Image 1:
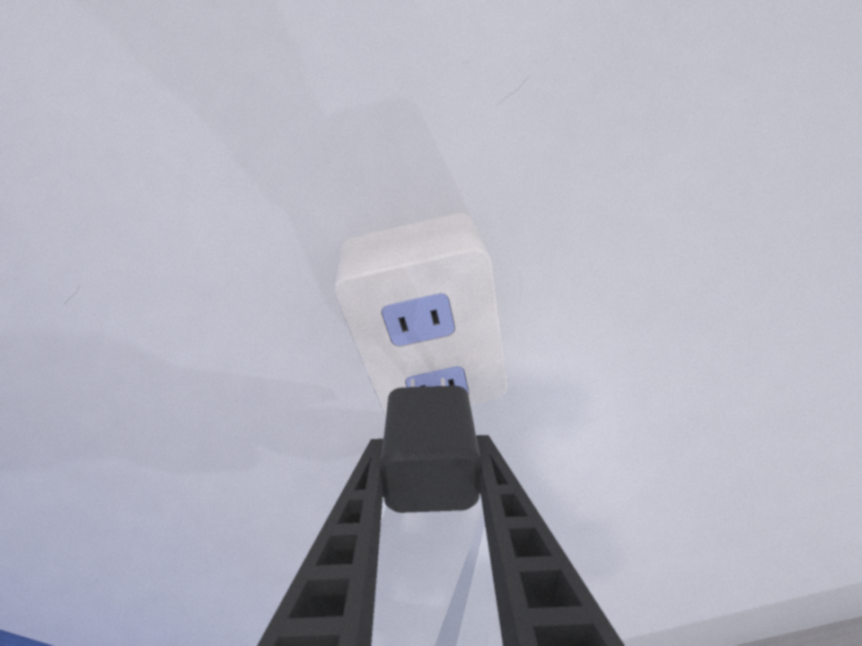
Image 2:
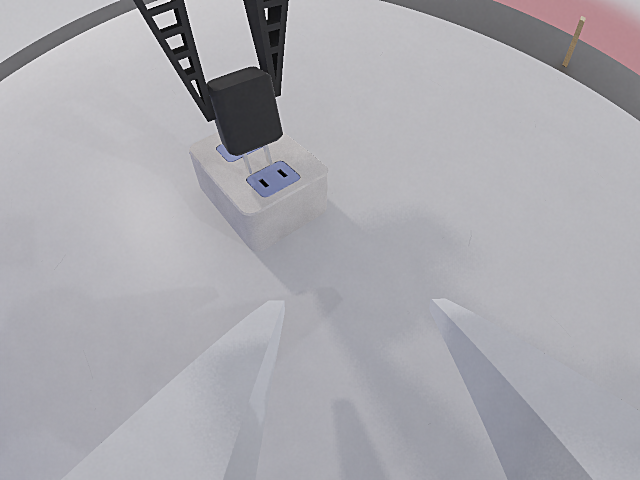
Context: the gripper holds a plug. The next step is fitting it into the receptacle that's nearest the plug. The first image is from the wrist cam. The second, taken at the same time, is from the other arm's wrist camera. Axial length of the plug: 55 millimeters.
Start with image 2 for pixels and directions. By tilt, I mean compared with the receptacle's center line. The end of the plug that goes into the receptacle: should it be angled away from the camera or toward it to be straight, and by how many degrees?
Away from the camera, 9°

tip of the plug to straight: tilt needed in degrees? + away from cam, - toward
+9°
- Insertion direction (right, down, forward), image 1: [-0.10, -0.59, 0.80]
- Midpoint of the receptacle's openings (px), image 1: [437, 388]
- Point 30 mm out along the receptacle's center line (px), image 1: [446, 443]
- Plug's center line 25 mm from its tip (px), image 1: [429, 422]
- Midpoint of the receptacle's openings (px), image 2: [273, 178]
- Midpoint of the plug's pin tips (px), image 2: [259, 167]
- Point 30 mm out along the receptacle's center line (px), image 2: [268, 135]

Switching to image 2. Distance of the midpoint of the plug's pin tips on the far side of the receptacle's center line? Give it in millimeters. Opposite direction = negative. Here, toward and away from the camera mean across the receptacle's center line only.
+5.5

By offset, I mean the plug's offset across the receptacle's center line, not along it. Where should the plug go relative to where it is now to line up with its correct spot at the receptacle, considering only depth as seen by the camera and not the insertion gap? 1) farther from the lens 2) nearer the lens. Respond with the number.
2
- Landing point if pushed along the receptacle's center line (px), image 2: [260, 173]

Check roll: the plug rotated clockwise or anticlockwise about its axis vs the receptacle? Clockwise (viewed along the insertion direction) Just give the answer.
Clockwise

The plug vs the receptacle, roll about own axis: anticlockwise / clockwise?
Clockwise
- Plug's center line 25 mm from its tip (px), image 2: [249, 129]
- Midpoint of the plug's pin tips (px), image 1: [427, 384]
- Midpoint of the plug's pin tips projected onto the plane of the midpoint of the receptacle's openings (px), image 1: [426, 376]

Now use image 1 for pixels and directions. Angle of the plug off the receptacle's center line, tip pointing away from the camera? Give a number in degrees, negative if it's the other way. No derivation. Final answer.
+11
